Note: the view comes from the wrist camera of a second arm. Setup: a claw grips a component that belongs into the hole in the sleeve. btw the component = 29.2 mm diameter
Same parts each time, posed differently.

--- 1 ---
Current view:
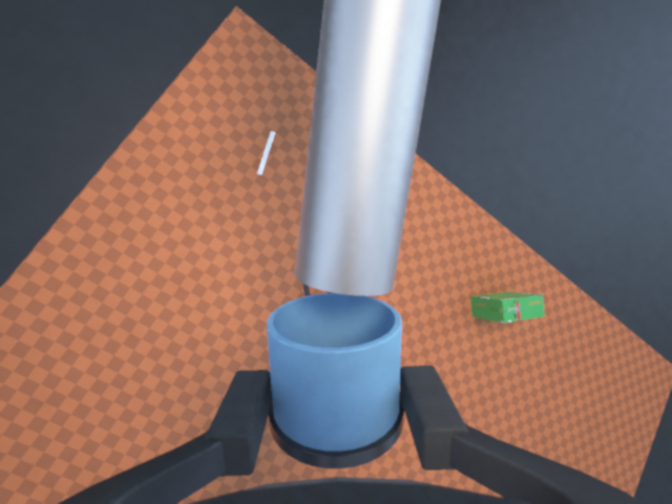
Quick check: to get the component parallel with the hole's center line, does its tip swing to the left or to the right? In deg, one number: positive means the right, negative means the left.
8
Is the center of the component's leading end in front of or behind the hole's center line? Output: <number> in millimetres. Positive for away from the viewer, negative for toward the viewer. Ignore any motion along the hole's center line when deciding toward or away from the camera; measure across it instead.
6.1
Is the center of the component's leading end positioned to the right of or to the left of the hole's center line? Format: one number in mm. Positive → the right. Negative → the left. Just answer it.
3.0
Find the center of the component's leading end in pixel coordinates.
[343, 279]
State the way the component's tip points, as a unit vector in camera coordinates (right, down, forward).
[-0.13, 0.98, 0.18]

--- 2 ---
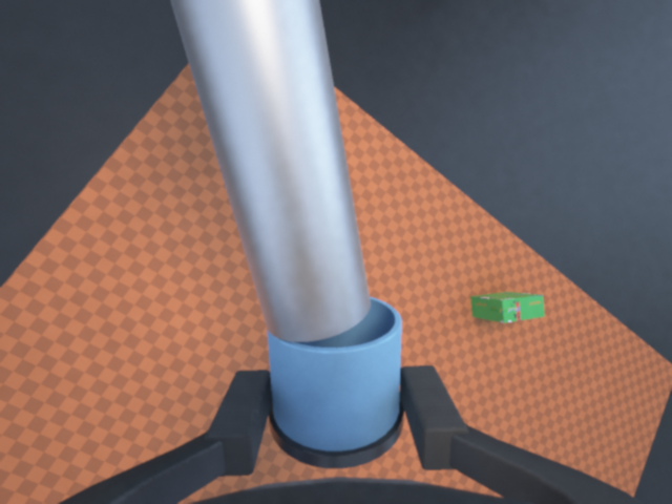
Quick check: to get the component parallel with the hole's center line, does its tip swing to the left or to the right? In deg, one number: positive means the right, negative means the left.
-10
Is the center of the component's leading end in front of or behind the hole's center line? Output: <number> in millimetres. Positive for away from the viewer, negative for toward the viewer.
-1.7
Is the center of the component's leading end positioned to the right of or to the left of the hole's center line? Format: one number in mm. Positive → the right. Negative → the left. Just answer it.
-4.4
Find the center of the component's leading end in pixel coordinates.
[318, 309]
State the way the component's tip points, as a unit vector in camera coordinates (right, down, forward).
[0.18, 0.93, 0.33]

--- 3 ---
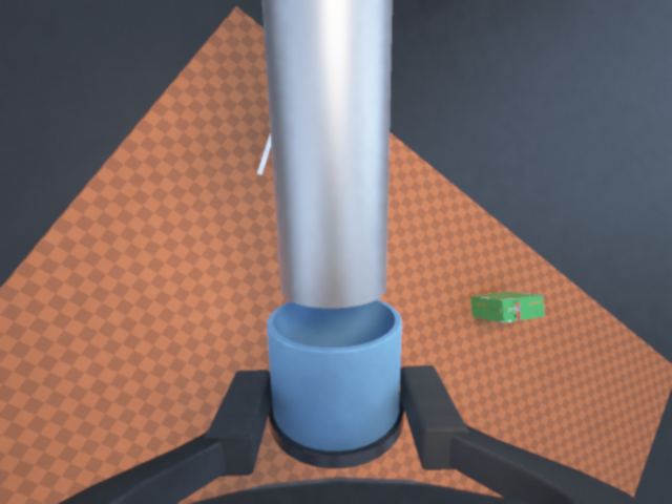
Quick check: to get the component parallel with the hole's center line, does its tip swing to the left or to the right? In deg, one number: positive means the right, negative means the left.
0
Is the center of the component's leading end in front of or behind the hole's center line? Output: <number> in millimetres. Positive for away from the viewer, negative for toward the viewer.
0.0
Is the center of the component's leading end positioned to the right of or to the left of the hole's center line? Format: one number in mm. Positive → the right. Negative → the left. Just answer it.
0.0
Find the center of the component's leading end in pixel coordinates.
[333, 286]
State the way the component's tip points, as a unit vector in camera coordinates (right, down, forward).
[0.02, 0.97, 0.24]
